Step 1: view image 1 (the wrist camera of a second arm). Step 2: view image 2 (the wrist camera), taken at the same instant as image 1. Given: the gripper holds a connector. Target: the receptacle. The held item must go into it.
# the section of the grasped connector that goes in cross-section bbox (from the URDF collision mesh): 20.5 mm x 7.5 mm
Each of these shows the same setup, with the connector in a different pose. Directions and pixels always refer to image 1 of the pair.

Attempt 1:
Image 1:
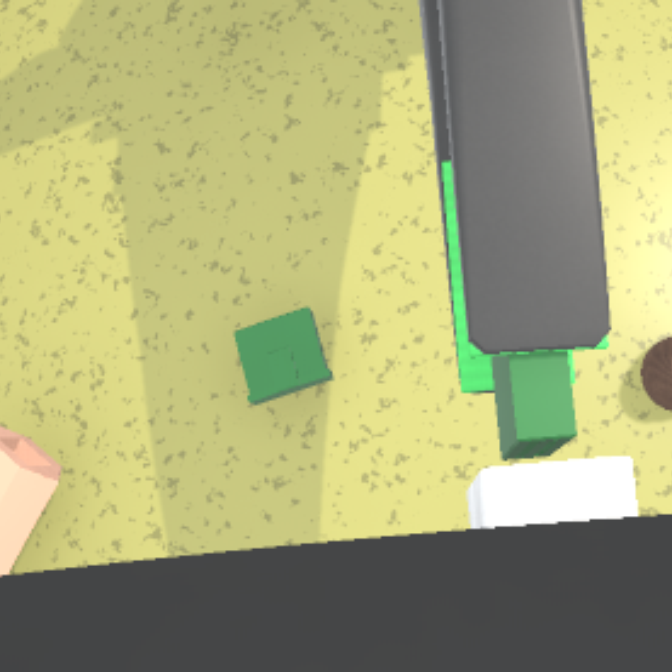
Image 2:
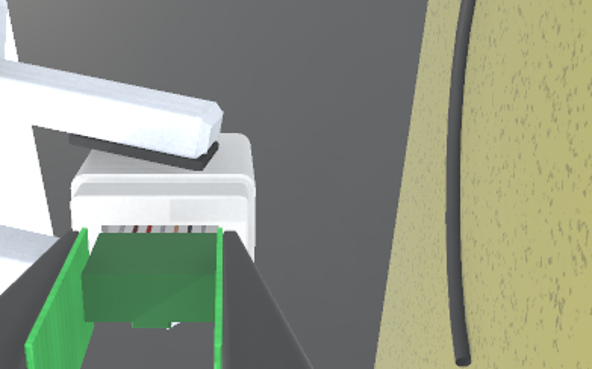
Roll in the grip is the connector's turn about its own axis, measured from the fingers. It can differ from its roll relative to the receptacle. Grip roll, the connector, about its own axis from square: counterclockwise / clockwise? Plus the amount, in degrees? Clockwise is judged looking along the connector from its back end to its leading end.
0 deg
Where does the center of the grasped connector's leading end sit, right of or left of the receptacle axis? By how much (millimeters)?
0.0 mm
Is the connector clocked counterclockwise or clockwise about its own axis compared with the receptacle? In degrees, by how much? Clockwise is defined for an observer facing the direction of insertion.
0 deg
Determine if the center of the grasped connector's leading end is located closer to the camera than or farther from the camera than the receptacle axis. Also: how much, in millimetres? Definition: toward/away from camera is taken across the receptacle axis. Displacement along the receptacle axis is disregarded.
0.0 mm
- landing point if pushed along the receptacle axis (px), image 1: [538, 473]

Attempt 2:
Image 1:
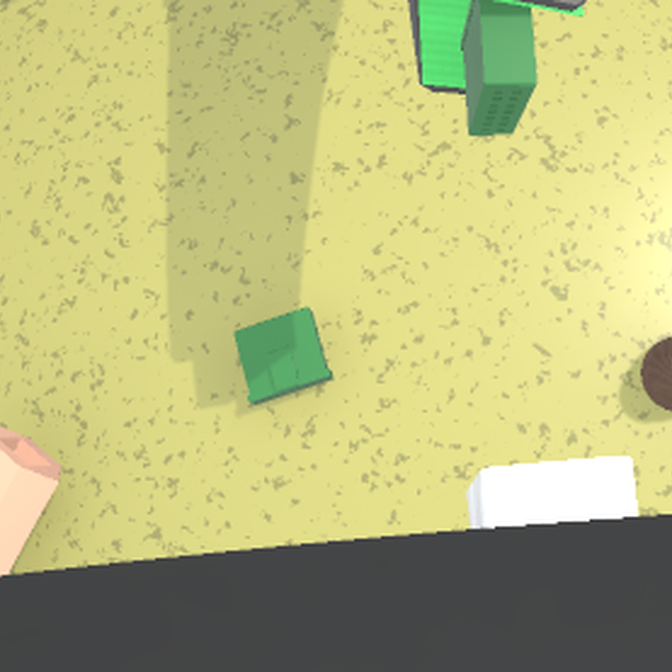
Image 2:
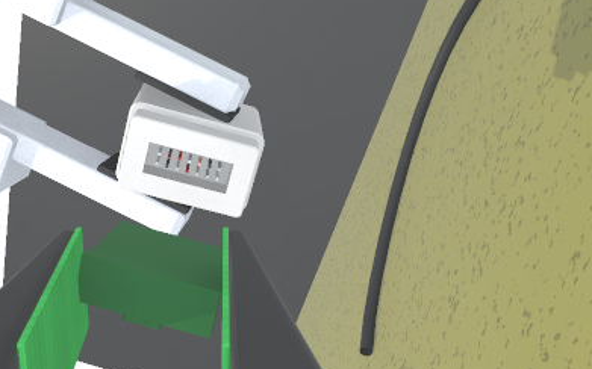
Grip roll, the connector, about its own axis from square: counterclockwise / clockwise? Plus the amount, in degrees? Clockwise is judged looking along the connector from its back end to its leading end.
13 deg clockwise
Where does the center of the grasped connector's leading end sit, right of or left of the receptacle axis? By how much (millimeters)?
0.0 mm
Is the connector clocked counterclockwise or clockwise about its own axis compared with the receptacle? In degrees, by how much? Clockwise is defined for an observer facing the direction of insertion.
2 deg counterclockwise
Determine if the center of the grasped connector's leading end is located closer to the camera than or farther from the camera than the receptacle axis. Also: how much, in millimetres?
0.0 mm
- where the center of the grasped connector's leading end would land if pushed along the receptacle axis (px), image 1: [538, 473]

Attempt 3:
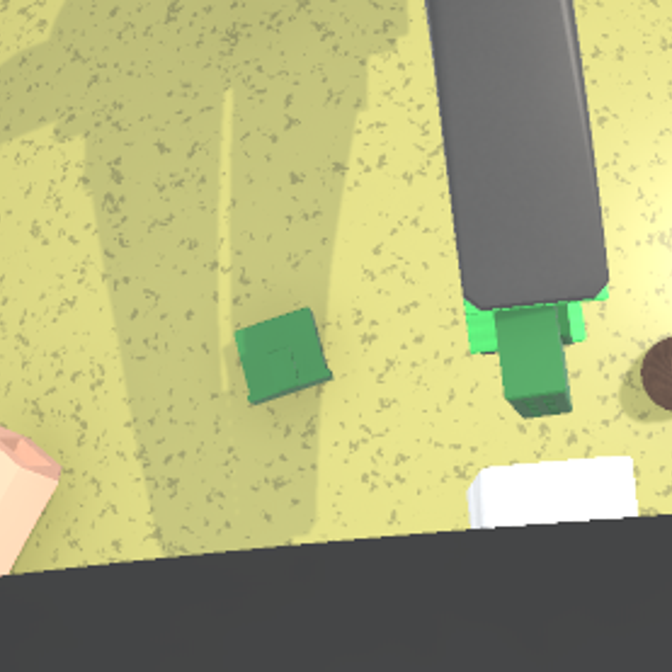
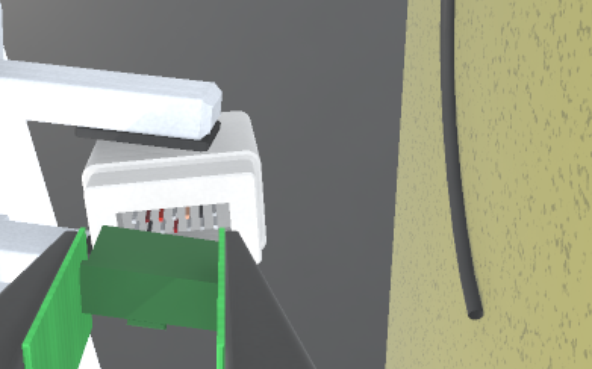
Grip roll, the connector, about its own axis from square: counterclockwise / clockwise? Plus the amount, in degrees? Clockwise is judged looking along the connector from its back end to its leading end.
9 deg clockwise
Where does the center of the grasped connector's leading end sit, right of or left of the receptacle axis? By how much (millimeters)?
1.5 mm right
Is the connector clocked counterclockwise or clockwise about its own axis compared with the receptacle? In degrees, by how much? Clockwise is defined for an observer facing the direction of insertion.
14 deg clockwise
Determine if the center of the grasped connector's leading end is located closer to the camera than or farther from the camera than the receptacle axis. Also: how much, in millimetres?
2.3 mm closer
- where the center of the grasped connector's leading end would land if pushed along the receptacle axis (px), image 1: [549, 471]

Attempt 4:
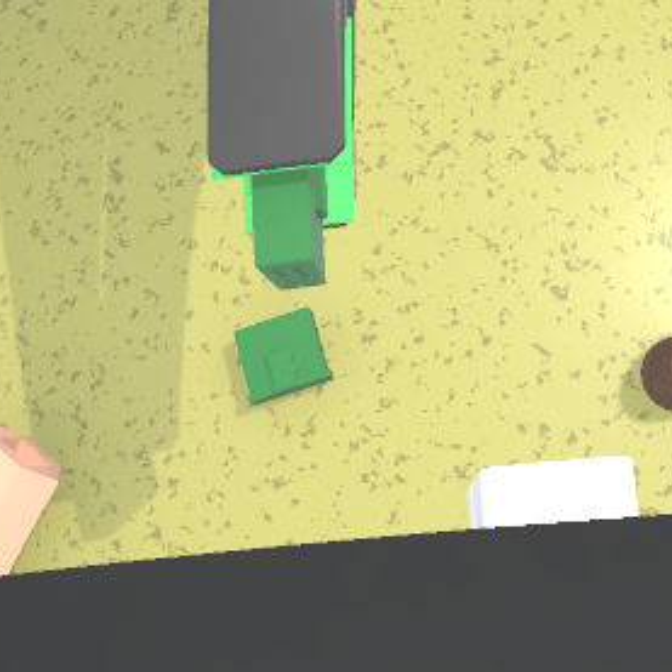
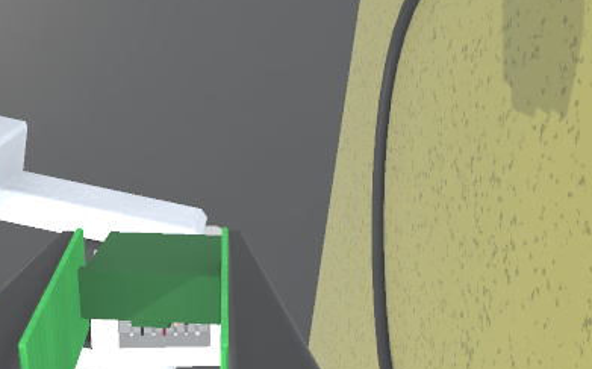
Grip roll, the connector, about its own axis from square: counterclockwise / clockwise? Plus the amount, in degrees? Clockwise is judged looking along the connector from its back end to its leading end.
0 deg
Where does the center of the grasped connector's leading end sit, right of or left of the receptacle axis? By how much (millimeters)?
31.5 mm left
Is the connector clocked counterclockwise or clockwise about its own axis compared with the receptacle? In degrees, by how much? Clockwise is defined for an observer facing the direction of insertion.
2 deg counterclockwise
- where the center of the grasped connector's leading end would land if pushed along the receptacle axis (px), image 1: [307, 498]

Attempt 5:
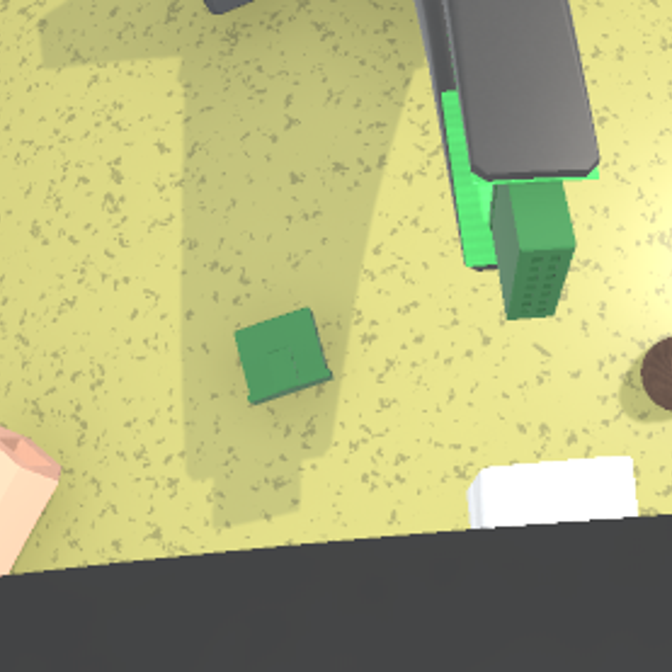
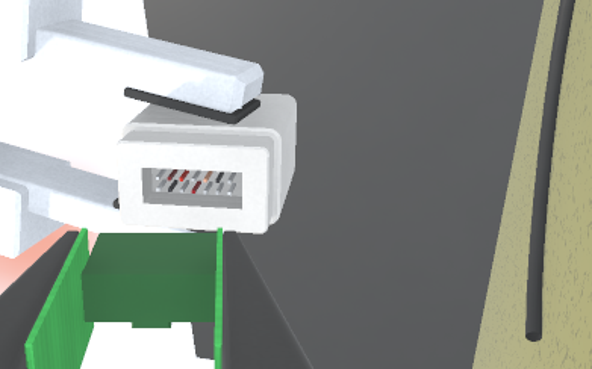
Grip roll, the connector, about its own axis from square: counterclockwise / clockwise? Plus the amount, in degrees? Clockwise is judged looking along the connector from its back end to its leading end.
0 deg
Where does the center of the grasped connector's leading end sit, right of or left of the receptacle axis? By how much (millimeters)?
2.9 mm right
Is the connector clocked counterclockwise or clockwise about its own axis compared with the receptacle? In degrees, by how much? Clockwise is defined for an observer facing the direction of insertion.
0 deg
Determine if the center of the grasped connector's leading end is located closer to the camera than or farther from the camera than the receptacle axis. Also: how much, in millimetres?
0.5 mm farther
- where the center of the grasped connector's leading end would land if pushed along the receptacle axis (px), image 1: [559, 472]

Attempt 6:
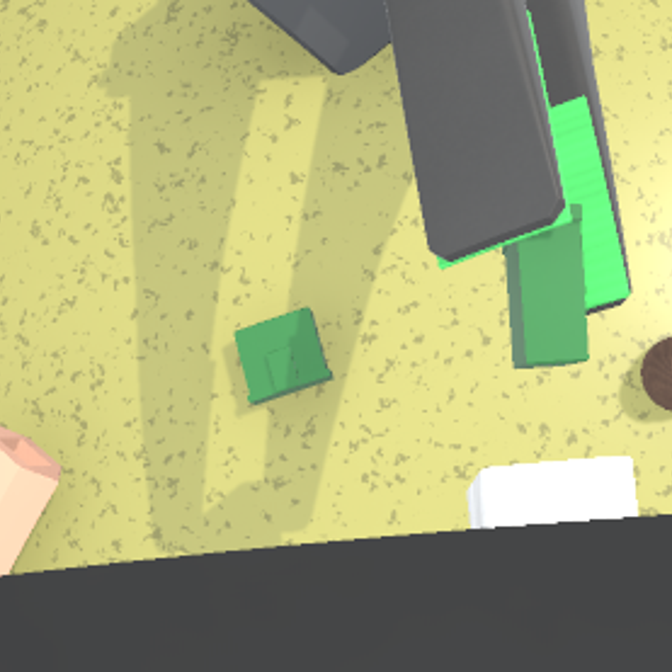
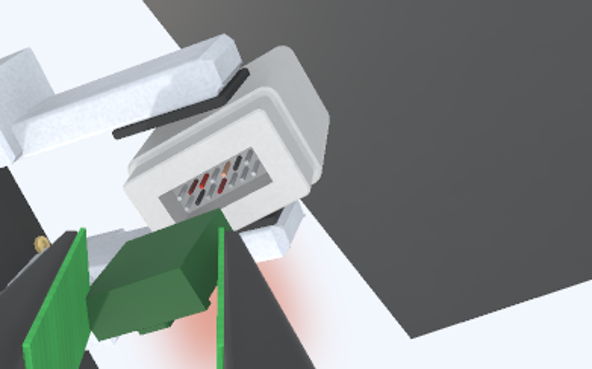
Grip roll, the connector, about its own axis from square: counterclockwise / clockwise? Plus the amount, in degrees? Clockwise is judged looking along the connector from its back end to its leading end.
31 deg counterclockwise
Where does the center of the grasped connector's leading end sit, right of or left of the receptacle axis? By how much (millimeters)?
2.7 mm right
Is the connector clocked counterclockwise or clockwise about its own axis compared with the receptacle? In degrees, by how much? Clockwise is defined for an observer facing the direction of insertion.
3 deg clockwise
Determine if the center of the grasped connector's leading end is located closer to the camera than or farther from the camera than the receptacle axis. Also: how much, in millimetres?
4.6 mm closer
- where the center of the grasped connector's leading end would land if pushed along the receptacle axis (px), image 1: [558, 468]
